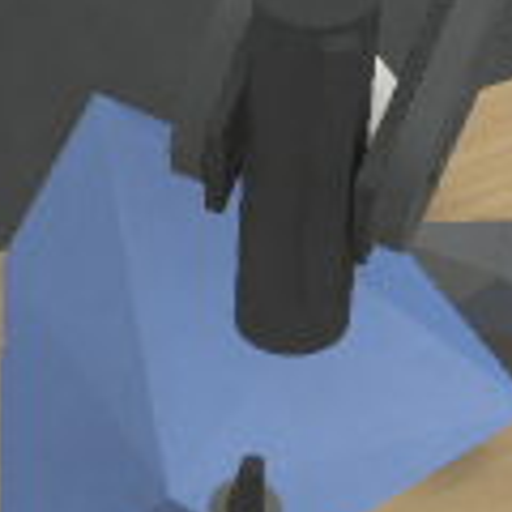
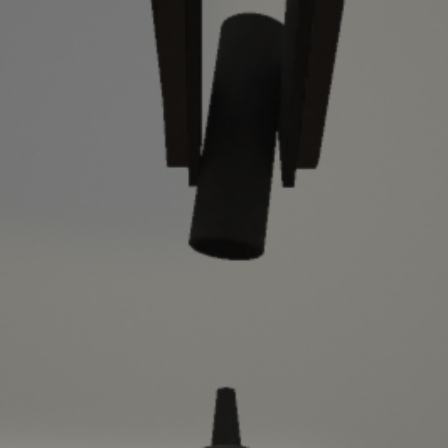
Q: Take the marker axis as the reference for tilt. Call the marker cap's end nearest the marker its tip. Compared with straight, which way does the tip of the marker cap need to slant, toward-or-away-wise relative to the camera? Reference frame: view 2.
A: Toward the camera
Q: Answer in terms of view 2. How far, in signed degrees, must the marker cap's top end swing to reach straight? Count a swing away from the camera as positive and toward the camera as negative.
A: +10°
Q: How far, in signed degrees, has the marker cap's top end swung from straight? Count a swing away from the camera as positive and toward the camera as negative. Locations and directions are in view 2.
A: -10°
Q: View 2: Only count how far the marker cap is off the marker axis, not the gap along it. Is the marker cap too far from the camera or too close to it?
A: Too close to the camera, by 5.5 mm.
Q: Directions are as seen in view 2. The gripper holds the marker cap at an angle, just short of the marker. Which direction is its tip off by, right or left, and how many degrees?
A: Left, 7 degrees
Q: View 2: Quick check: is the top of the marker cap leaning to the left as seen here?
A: No.
